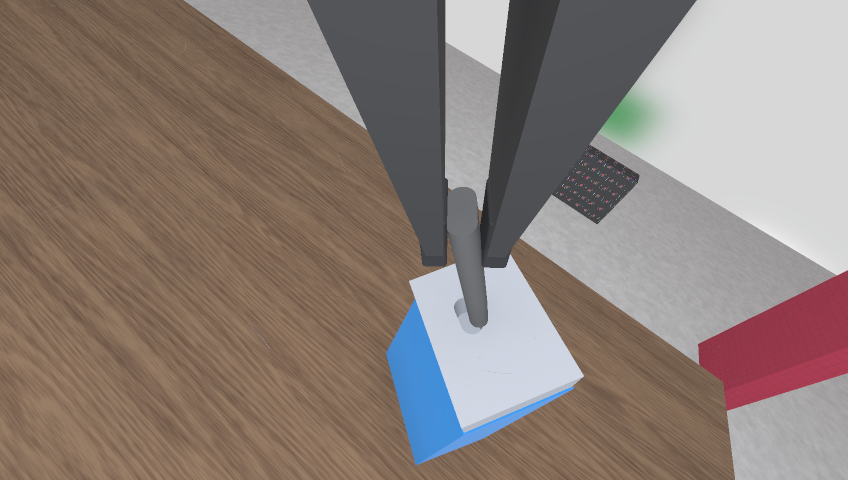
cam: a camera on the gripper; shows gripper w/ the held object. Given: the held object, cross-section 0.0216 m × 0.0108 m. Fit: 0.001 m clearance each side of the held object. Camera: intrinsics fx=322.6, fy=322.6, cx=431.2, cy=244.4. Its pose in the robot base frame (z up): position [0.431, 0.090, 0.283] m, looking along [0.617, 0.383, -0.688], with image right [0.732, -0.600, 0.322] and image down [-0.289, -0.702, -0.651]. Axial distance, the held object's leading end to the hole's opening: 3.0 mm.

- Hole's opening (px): [468, 315]
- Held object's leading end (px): [478, 309]
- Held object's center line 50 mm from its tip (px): [471, 269]
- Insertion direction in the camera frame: [0.14, 0.55, 0.82]
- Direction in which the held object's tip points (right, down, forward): [0.18, 0.53, 0.83]
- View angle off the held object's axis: 21 degrees
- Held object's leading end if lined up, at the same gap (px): [468, 313]
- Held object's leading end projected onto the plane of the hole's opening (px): [478, 311]
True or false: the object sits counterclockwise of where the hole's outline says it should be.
False.
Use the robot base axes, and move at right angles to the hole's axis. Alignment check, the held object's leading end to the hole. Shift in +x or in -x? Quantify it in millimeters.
-x, 5.3 mm
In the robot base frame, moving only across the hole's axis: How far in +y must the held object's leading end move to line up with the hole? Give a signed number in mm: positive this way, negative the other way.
2.0
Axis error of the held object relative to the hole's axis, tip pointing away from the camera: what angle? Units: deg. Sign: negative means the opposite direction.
1
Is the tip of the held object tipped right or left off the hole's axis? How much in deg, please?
Right, 3 degrees
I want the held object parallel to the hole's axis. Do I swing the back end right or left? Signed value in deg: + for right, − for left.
3
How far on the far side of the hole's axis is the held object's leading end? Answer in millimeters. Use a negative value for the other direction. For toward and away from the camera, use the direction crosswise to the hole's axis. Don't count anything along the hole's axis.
2.0
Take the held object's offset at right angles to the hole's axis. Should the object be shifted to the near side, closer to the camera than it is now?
Yes
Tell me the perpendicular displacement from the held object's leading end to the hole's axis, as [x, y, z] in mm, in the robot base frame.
[-5.3, 2.0, -3.1]
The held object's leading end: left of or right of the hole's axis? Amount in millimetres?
Right, 6.1 mm
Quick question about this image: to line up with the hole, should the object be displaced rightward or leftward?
It should be displaced leftward.
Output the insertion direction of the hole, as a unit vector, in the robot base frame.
[0.45, -0.15, -0.88]
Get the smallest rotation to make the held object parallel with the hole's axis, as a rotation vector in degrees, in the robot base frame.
[1, 3, 0]
